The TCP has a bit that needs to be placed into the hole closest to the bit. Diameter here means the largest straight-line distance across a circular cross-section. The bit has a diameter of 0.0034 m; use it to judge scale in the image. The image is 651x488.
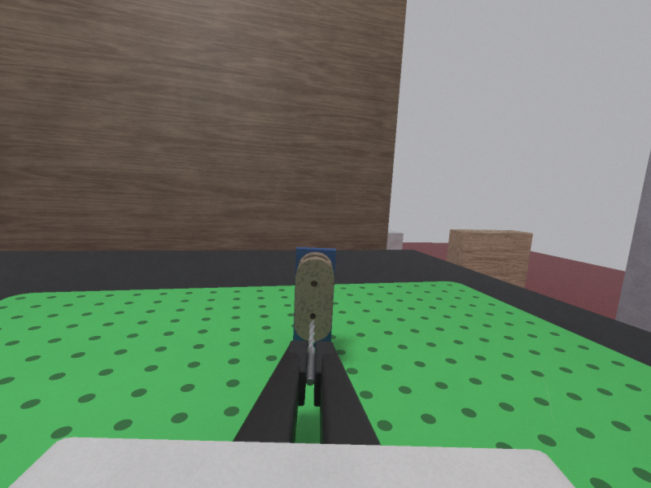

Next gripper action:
It's lined up and straight, so slide it straight in.
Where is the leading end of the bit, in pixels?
(312, 322)
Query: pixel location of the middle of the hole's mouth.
(312, 316)
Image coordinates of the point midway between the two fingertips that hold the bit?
(311, 356)
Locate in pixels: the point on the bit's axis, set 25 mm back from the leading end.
(311, 343)
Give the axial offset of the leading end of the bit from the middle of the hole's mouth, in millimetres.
8.3
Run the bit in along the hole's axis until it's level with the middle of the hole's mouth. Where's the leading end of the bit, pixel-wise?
(312, 316)
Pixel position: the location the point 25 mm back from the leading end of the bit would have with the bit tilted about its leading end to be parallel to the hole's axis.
(311, 343)
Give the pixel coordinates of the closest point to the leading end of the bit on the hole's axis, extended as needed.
(312, 322)
